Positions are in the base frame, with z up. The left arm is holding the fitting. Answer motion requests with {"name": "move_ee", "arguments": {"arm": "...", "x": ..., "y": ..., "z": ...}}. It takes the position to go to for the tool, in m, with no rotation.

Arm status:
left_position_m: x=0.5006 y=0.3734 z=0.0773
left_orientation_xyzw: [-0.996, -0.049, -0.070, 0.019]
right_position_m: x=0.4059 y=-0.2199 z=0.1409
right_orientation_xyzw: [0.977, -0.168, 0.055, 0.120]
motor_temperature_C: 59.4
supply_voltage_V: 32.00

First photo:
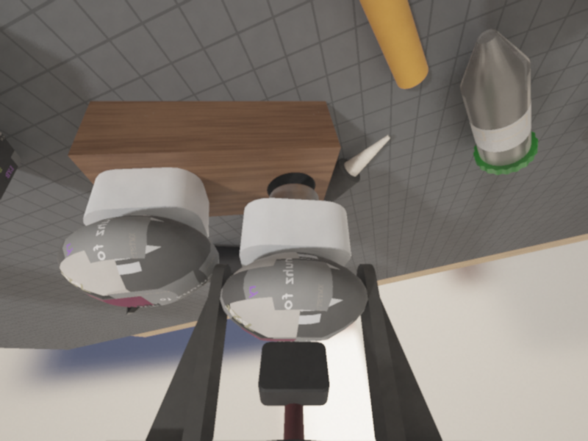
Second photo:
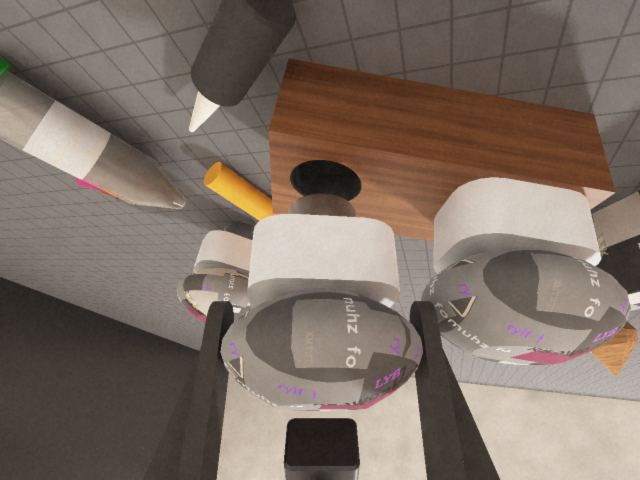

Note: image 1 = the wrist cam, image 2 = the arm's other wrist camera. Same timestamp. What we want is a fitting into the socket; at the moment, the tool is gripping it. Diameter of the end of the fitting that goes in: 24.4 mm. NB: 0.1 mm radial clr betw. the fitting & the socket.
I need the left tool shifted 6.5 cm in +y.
{"name": "move_ee", "arguments": {"arm": "left", "x": 0.5006, "y": 0.4384, "z": 0.0773}}
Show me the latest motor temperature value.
59.4 C
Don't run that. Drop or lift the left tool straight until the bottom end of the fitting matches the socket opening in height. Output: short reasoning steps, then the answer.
Now at x=0.5006 y=0.3734 z=0.0773
Move by x=0.0000 y=0.0000 z=-0.0093
x: 0.5006 + 0.0000 = 0.5006
y: 0.3734 + 0.0000 = 0.3734
z: 0.0773 - 0.0093 = 0.0680
Answer: {"name": "move_ee", "arguments": {"arm": "left", "x": 0.5006, "y": 0.3734, "z": 0.0680}}
